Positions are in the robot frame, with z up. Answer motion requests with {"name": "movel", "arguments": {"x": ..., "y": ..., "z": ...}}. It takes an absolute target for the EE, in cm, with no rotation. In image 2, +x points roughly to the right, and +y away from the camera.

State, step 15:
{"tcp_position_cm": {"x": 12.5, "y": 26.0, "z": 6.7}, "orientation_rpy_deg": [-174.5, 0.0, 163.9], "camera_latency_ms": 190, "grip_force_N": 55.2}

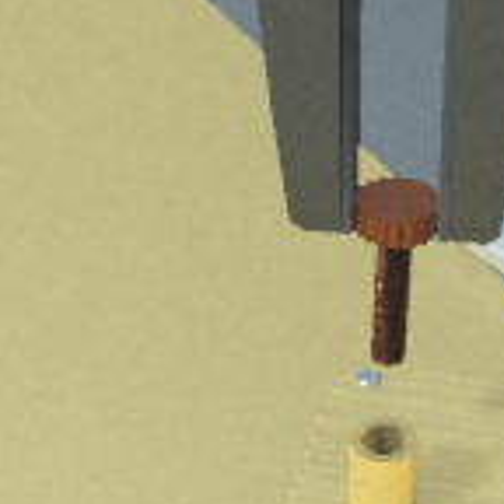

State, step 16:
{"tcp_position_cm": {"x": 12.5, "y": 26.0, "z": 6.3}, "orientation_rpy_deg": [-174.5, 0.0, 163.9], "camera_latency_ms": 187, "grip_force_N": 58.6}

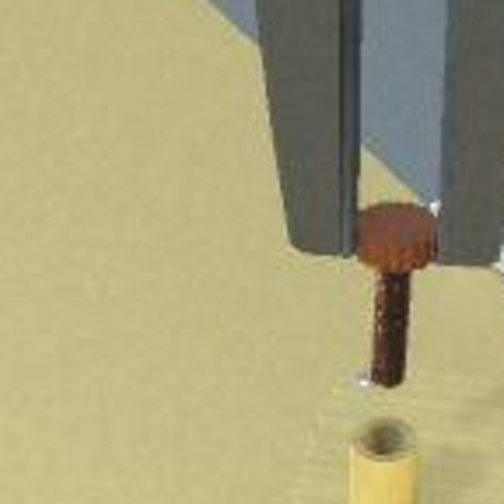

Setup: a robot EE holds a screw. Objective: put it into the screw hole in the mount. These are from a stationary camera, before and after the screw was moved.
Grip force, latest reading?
58.6 N

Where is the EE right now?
{"x": 12.5, "y": 26.0, "z": 6.3}

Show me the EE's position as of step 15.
{"x": 12.5, "y": 26.0, "z": 6.7}

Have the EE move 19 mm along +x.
{"name": "movel", "arguments": {"x": 14.4, "y": 26.0, "z": 6.3}}
